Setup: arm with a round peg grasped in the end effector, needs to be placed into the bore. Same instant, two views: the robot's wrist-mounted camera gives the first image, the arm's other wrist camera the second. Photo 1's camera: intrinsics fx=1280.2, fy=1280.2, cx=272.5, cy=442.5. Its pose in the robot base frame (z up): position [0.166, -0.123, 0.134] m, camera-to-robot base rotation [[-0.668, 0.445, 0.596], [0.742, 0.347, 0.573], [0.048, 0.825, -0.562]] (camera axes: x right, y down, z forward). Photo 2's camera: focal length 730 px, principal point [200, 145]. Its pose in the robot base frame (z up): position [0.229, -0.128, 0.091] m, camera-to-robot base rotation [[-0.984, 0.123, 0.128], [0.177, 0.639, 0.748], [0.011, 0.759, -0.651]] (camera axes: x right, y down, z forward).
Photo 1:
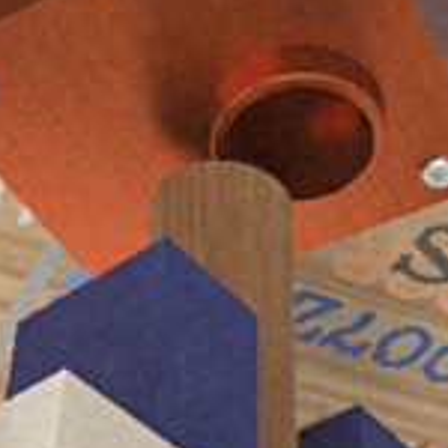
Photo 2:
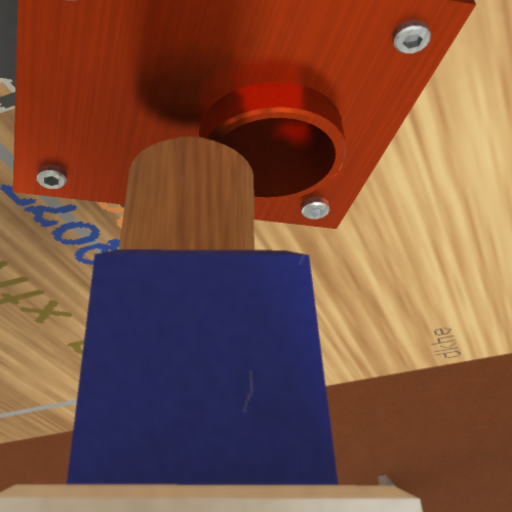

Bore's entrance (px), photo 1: [299, 146]
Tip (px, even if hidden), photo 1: [221, 201]
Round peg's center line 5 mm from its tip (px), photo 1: [220, 235]
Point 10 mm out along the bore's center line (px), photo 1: [305, 214]
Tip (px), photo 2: [191, 168]
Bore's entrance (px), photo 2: [273, 160]
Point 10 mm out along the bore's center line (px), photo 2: [279, 223]
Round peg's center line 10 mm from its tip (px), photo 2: [187, 233]
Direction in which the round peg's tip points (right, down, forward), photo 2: [0.04, -0.75, 0.66]
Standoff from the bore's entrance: 1.7 mm
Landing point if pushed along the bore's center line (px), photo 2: [191, 158]
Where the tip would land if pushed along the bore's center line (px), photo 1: [221, 191]
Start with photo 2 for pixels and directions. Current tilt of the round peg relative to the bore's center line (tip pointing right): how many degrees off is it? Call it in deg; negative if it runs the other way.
3
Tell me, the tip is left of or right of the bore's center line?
Left
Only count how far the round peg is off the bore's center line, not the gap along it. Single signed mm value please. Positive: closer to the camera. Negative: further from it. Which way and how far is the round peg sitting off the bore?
1.2
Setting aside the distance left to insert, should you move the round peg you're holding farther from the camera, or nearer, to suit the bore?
Farther
